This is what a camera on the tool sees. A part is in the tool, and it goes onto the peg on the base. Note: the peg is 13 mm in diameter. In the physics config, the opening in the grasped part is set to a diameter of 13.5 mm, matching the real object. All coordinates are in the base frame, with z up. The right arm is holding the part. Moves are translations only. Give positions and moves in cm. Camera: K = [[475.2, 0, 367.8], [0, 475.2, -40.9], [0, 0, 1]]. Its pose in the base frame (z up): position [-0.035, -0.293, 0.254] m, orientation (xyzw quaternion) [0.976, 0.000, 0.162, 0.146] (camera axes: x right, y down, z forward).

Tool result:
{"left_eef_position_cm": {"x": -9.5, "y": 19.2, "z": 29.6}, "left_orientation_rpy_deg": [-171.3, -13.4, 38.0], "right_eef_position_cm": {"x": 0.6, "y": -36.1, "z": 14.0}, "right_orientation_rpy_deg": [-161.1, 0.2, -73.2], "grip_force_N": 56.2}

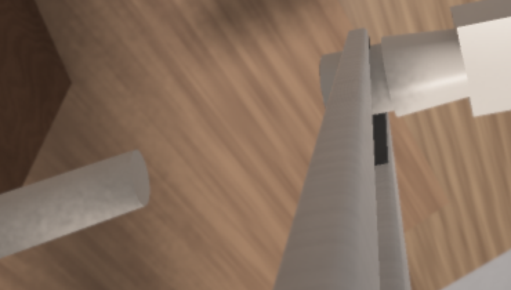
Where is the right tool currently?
{"x": 0.6, "y": -36.1, "z": 14.0}
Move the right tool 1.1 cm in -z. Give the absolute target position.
{"x": 0.6, "y": -36.1, "z": 12.9}
